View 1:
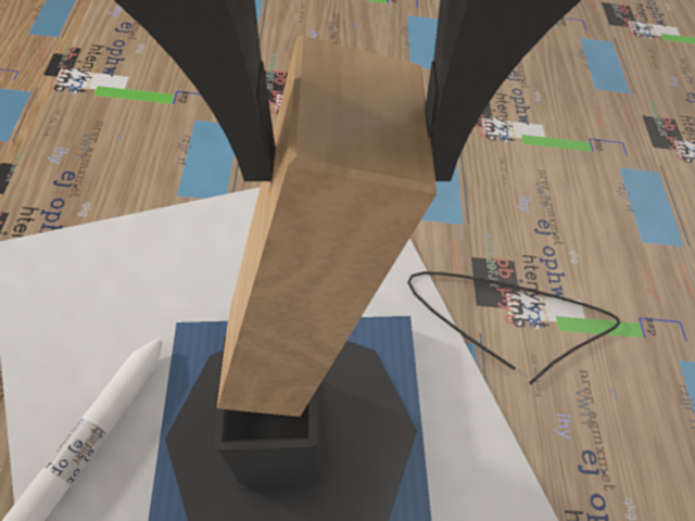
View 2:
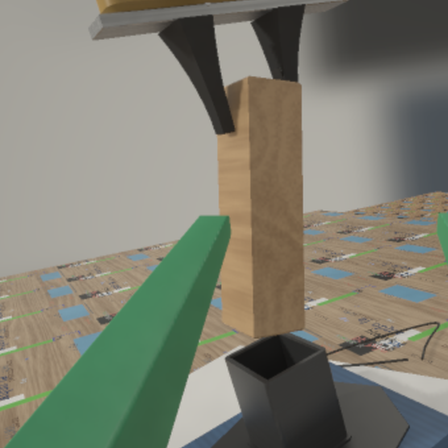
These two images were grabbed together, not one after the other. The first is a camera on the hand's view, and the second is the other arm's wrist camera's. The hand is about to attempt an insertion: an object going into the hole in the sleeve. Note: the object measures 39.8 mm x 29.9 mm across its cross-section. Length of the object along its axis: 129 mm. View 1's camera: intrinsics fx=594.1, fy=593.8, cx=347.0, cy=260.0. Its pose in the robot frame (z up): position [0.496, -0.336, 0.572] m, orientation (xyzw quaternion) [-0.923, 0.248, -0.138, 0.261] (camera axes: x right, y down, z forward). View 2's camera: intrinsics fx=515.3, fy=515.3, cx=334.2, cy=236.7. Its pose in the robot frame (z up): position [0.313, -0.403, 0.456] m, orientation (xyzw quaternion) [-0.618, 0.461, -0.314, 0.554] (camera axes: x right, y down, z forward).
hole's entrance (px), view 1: [268, 386]
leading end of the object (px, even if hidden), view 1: [262, 362]
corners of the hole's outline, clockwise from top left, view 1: [232, 339], [309, 337], [308, 437], [224, 440]
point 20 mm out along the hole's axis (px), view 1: [262, 366]
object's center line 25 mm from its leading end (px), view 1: [274, 332]
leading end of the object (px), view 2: [262, 327]
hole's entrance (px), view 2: [273, 353]
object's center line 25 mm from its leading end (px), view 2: [261, 281]
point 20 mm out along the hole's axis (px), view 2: [264, 320]
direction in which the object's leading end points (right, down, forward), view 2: [0.01, 1.00, 0.08]
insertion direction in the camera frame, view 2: [0.22, 0.94, 0.26]
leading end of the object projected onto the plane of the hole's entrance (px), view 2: [269, 352]
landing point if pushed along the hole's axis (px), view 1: [267, 378]
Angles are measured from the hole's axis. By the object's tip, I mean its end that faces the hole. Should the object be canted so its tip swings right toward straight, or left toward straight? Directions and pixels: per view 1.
Right
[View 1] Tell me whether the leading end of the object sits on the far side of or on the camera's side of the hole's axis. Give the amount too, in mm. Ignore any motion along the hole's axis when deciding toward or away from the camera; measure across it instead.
3 mm to the far side
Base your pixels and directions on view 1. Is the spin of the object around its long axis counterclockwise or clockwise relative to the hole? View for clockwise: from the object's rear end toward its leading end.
clockwise
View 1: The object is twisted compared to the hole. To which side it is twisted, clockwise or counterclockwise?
Clockwise
